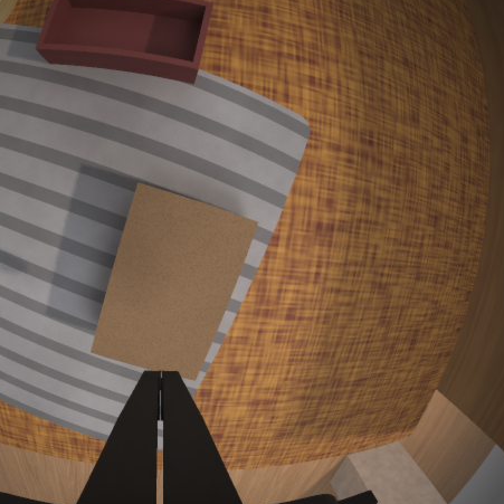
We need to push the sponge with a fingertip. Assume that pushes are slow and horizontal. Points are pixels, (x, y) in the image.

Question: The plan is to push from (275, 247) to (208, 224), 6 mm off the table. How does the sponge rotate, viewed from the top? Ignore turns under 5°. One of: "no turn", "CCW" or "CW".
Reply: CCW
